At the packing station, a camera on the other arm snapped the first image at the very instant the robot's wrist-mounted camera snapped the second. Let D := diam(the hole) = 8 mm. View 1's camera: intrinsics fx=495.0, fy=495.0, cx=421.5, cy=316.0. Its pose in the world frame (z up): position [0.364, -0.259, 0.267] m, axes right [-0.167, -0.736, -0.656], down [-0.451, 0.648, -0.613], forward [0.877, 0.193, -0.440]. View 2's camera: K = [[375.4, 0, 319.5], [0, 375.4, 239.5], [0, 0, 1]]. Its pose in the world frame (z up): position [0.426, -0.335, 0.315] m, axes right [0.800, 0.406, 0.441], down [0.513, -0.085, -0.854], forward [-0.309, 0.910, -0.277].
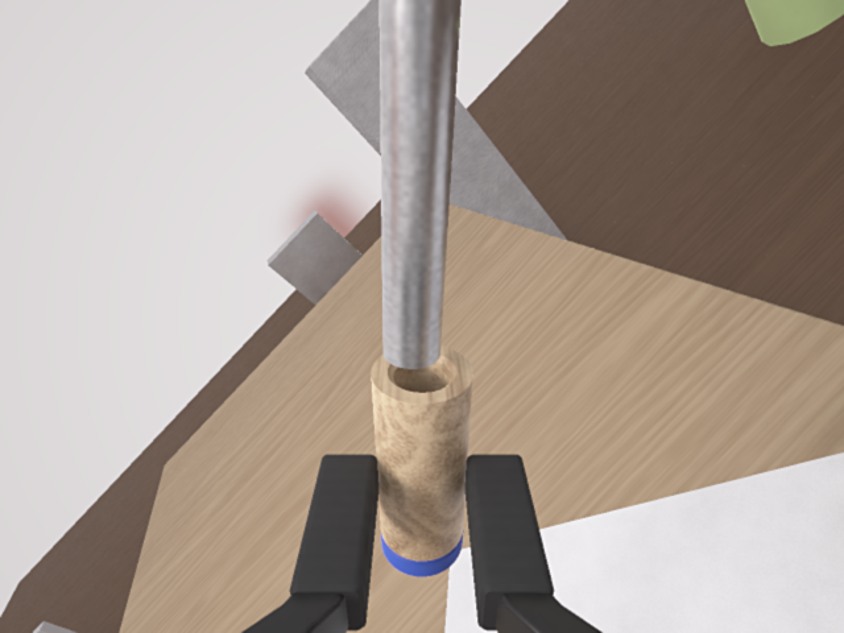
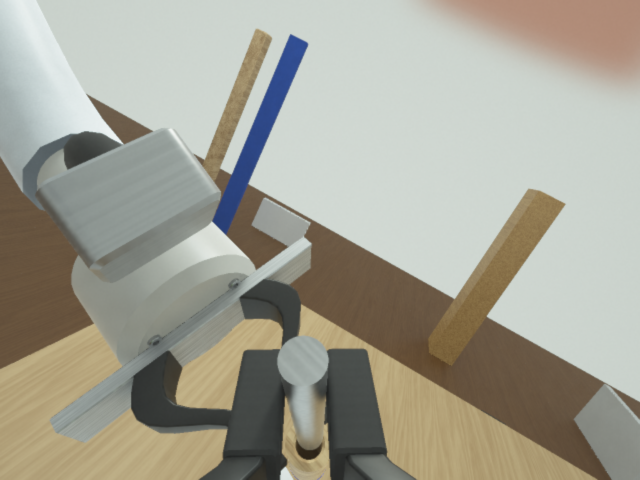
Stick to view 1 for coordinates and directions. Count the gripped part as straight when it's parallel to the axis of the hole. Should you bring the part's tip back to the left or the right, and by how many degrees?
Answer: The right, 2°

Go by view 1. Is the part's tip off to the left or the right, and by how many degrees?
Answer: The left, 2°

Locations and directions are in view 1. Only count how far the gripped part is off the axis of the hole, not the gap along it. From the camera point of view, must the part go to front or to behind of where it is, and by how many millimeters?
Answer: To behind, 1.0 mm

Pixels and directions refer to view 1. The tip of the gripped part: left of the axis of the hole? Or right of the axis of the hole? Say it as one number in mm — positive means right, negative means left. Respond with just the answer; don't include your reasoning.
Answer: -1.4

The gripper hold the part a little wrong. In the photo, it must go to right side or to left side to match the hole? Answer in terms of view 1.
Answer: Right side
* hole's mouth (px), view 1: [422, 371]
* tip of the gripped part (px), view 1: [411, 352]
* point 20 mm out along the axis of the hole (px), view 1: [422, 232]
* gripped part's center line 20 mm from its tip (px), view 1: [415, 203]
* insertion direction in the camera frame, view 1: [0.00, 0.87, 0.49]
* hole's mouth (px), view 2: [308, 444]
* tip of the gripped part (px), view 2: [310, 435]
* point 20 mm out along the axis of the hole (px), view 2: [309, 430]
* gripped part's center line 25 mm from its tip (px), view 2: [308, 416]
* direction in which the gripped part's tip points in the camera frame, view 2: [-0.01, 0.59, 0.81]
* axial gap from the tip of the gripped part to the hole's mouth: 3.8 mm
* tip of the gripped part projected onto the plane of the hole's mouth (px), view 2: [309, 437]
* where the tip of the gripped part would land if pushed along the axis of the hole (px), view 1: [412, 375]

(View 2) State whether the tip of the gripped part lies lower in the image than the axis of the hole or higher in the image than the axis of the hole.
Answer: higher

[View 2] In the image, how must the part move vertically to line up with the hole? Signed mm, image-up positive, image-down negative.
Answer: -1.7 mm
